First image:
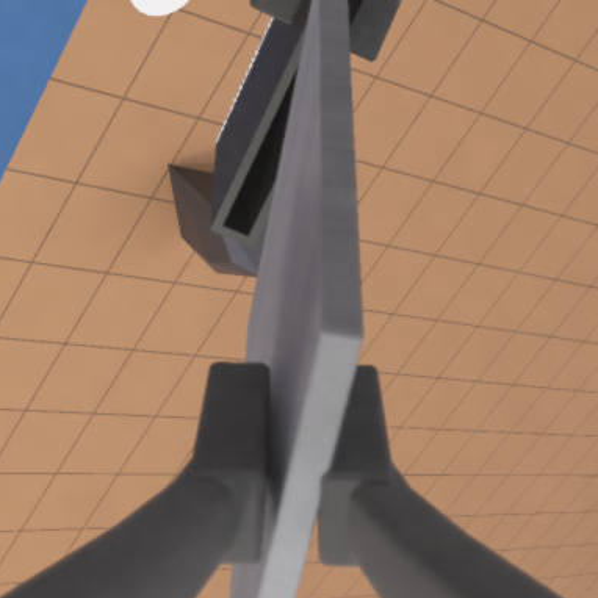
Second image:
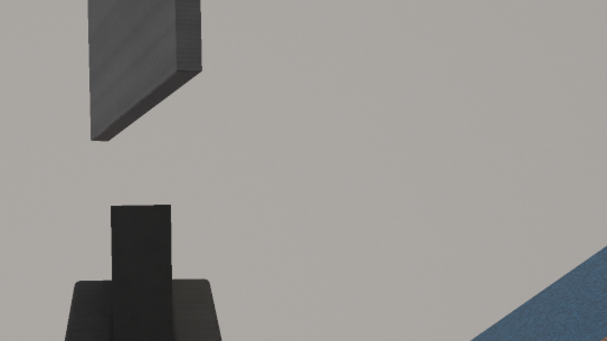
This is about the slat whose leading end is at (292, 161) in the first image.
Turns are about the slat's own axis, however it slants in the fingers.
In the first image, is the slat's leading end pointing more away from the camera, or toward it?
Away
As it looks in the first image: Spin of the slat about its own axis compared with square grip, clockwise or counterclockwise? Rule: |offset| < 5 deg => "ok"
Clockwise
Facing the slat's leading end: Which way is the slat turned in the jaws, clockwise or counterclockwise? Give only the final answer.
Counterclockwise
